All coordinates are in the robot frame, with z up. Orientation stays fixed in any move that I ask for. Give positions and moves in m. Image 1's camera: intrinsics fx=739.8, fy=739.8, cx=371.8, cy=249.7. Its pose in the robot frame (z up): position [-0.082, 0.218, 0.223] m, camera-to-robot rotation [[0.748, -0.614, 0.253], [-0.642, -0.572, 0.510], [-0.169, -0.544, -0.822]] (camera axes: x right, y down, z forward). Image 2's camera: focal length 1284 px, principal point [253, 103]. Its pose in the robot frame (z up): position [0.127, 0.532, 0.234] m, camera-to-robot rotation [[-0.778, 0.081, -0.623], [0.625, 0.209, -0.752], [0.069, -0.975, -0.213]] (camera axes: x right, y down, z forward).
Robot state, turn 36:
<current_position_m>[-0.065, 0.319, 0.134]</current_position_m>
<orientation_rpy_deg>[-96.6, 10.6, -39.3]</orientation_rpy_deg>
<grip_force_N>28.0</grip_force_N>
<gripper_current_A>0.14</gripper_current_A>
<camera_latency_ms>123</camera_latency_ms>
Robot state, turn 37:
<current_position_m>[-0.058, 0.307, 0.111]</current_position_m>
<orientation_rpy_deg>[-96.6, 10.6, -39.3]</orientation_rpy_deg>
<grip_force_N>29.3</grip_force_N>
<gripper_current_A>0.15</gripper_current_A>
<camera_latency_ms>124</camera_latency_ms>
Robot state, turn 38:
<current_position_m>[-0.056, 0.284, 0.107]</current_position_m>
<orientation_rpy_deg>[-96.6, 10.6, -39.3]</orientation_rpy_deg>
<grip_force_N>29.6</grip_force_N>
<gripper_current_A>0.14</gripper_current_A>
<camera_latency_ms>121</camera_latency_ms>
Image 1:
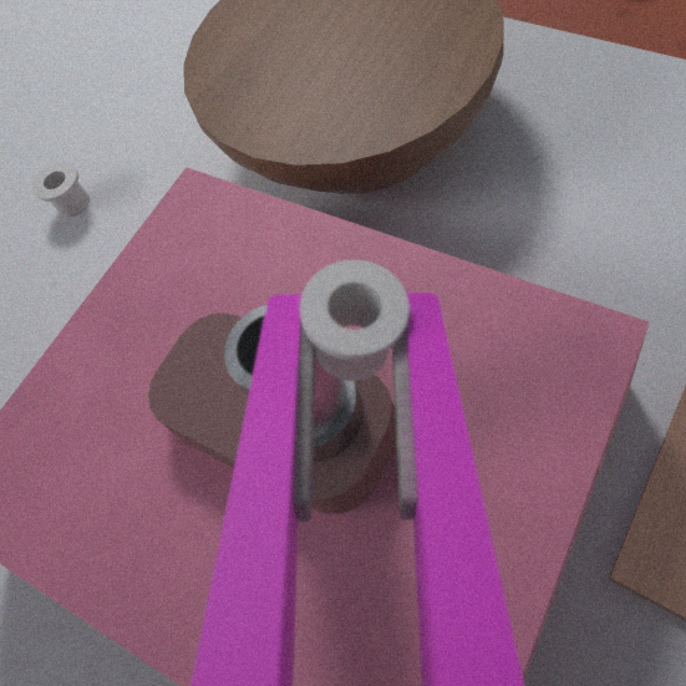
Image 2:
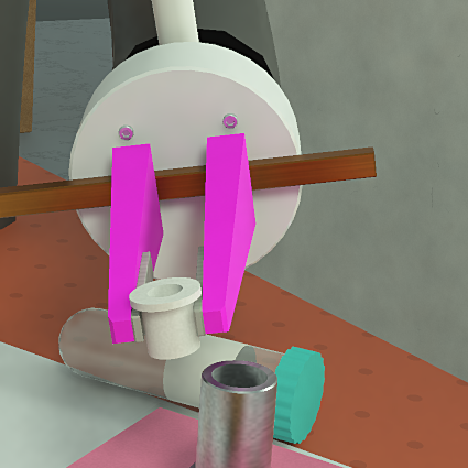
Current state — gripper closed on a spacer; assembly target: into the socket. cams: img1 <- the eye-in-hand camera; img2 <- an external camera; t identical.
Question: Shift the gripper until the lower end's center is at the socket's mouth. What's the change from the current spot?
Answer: [-0.011, 0.014, -0.004]
